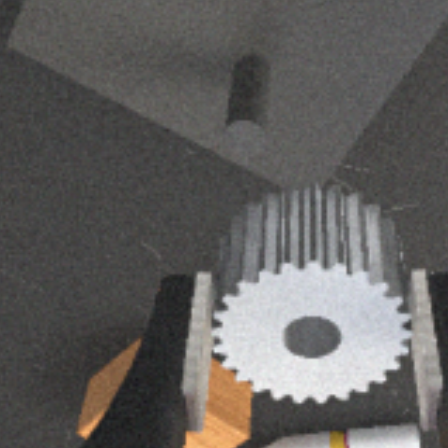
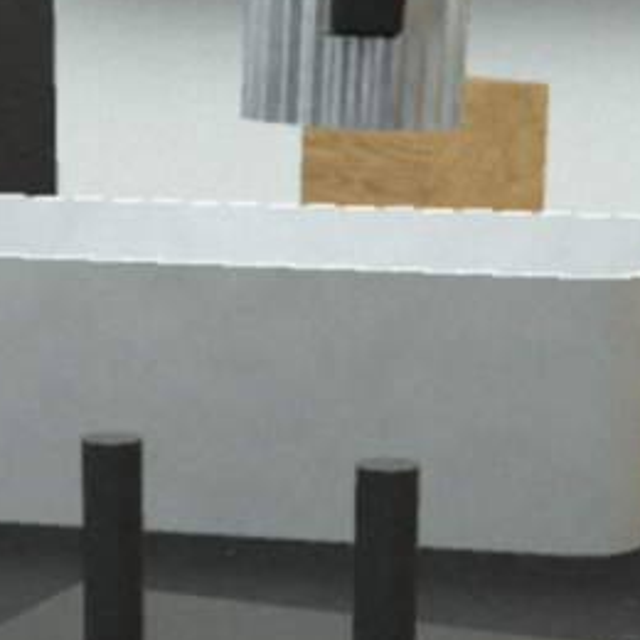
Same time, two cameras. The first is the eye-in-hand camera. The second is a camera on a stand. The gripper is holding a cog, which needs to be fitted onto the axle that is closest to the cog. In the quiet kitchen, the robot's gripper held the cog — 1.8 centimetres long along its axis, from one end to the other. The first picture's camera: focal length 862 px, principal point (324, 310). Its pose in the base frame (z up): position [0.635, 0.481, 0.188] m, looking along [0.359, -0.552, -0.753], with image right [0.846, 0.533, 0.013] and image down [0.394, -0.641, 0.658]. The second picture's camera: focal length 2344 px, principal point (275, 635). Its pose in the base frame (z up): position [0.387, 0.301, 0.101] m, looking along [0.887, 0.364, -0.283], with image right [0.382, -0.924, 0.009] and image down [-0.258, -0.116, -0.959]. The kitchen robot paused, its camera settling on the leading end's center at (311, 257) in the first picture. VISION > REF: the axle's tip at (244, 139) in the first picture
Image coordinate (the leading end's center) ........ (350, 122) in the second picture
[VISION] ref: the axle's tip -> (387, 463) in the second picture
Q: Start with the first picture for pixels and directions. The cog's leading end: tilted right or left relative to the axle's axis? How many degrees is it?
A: 0°
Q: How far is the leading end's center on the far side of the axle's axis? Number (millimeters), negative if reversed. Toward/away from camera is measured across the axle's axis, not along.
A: -4.2
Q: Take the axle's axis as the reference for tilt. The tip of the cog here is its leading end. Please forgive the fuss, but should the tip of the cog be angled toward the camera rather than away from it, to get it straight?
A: No
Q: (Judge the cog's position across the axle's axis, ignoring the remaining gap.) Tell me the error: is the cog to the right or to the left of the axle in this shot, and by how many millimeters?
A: To the right, 12.8 millimeters
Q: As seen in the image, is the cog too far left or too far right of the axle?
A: Too far right
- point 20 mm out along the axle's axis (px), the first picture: (238, 195)
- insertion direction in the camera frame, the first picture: [-0.01, -0.66, 0.75]
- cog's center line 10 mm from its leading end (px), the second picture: (354, 43)
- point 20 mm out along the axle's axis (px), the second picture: (391, 310)
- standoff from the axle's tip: 42.6 mm
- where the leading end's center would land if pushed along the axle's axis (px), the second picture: (344, 444)
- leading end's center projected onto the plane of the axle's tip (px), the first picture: (310, 124)
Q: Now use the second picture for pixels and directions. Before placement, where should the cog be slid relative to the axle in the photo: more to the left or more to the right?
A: It should be slid more to the right.
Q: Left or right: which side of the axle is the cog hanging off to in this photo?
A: left
